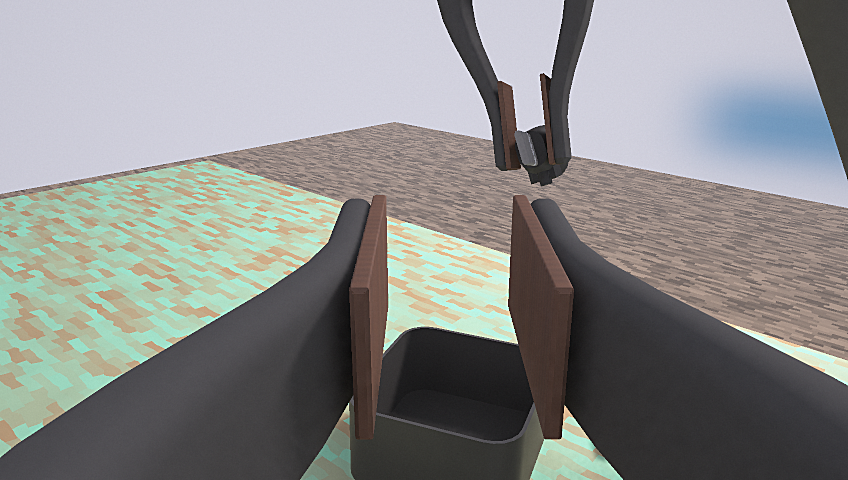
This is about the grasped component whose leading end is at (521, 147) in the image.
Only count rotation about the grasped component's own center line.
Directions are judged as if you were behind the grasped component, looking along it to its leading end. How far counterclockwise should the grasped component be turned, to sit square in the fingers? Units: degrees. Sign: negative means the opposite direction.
10.6
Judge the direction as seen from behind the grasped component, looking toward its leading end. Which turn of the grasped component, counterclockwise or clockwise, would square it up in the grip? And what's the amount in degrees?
10.6° counterclockwise
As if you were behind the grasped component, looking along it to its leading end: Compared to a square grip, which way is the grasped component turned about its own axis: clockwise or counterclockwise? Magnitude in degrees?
10.6° clockwise
